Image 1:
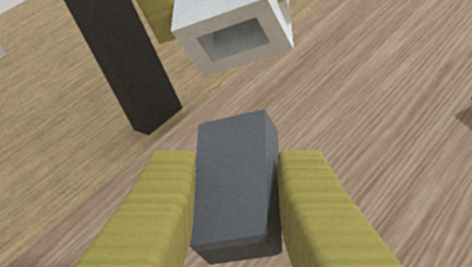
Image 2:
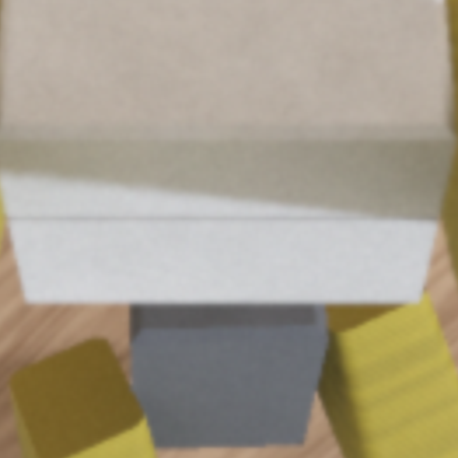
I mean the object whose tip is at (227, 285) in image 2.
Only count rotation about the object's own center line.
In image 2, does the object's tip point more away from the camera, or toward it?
toward

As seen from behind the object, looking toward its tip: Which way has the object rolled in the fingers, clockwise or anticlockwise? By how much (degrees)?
22.3° anticlockwise

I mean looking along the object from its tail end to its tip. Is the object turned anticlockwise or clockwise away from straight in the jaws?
anticlockwise
